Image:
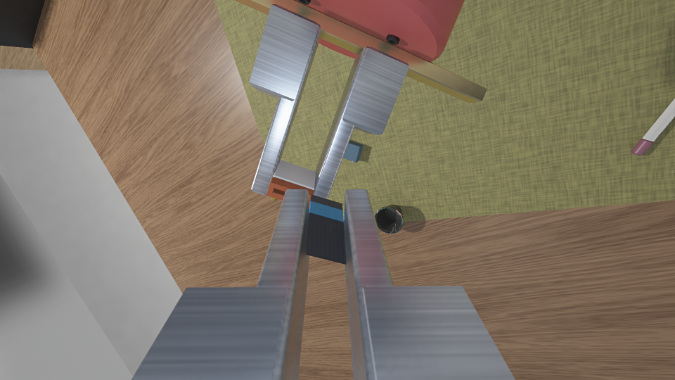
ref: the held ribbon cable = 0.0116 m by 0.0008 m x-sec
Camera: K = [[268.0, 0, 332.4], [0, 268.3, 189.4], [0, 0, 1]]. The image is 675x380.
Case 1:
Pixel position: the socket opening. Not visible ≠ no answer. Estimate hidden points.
(290, 195)

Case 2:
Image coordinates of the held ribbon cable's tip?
(326, 199)

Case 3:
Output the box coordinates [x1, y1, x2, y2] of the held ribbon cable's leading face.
[310, 194, 342, 205]

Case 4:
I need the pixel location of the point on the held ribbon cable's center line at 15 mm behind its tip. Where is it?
(326, 228)

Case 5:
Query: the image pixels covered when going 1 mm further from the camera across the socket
2.4

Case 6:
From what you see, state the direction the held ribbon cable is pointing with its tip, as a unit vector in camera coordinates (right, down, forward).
[-0.02, -0.55, 0.84]

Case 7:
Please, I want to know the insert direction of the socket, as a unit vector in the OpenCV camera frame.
[-0.01, -0.46, 0.89]

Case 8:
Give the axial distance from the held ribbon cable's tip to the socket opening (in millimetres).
4 mm

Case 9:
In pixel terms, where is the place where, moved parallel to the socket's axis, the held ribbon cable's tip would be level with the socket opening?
(326, 193)

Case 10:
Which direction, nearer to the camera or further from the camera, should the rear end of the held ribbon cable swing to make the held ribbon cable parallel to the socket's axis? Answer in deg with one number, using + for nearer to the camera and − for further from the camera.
6

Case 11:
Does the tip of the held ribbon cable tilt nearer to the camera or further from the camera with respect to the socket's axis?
Nearer

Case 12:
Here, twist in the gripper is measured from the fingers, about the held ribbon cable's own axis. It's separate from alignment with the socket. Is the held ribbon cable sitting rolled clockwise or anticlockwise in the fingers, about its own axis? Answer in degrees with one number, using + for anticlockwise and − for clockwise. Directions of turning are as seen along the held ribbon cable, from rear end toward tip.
-20

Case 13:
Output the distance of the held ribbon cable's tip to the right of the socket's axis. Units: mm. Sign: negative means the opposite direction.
13

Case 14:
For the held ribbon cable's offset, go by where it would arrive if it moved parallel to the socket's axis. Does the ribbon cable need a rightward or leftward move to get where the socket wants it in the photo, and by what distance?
Leftward, 13 mm

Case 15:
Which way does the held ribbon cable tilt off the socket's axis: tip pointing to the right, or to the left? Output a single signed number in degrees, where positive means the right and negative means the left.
-1

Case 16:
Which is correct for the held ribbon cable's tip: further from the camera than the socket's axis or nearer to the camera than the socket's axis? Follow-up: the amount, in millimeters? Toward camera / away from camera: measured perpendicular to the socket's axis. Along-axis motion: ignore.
Nearer, 3 mm

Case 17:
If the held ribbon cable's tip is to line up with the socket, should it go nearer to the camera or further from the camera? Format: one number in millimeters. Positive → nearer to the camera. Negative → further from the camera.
-3
